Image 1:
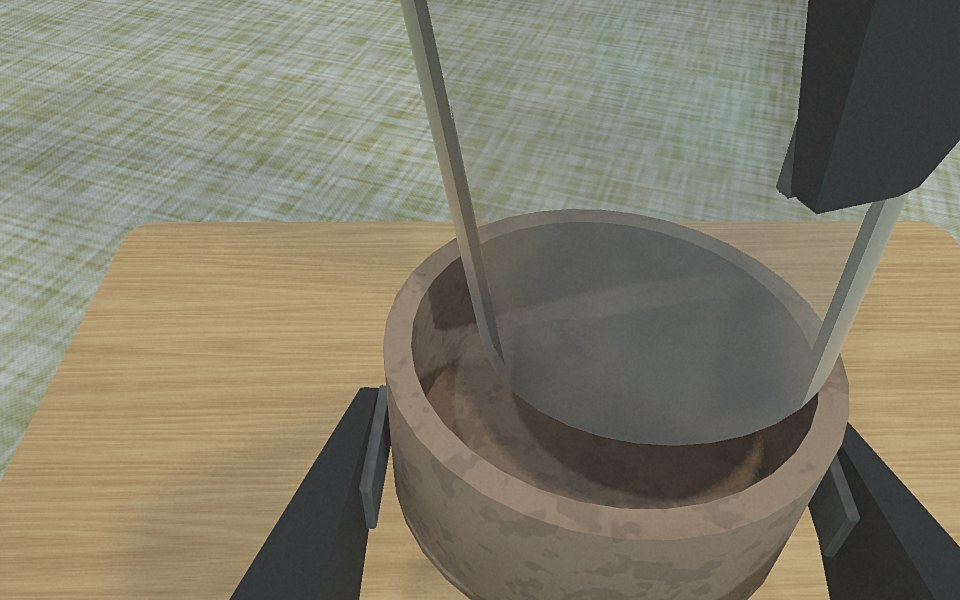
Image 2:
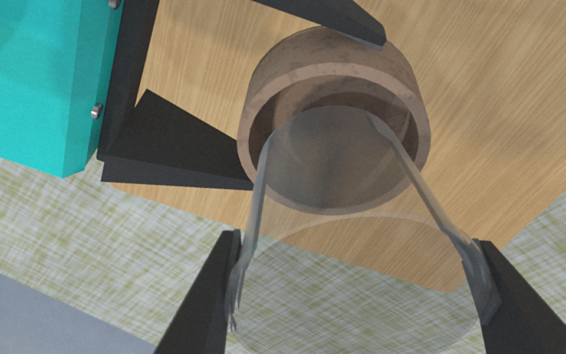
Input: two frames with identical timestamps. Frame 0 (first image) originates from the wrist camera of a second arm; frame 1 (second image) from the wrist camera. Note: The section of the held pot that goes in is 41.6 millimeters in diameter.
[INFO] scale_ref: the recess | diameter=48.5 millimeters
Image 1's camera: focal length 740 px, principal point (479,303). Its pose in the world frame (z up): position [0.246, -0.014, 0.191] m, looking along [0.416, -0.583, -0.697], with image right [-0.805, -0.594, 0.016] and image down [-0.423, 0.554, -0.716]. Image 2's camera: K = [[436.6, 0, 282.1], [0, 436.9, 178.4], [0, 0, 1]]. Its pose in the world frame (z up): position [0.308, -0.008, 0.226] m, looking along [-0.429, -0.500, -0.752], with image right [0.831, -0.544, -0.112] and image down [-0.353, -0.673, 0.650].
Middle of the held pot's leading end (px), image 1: (650,313)
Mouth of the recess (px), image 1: (610,336)
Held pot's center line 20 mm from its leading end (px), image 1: (661,164)
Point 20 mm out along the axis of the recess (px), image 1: (637,198)
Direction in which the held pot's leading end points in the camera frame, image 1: [0.09, 0.78, 0.61]
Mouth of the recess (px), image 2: (331,150)
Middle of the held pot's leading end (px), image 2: (329,169)
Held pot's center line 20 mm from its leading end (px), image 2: (338,215)
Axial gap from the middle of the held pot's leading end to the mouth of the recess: 2.7 mm
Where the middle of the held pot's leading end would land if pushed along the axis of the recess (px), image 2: (329,163)
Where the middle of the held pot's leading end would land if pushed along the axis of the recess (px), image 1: (646,329)
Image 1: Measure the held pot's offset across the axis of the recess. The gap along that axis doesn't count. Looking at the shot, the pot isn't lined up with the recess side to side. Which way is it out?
Right
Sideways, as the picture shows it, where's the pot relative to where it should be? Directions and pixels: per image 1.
Too far right
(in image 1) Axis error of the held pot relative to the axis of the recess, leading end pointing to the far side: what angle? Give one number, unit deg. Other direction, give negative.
-1.3
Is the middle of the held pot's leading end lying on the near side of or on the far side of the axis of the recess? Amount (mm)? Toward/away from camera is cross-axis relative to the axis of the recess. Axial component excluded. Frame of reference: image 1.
Far side, 2.7 mm
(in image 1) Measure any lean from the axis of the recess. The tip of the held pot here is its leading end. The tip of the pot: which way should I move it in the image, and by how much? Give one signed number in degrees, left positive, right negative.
7.1°
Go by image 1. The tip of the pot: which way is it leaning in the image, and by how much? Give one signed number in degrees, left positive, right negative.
-7.1°
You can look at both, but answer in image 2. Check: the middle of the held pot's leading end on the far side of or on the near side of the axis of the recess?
Far side
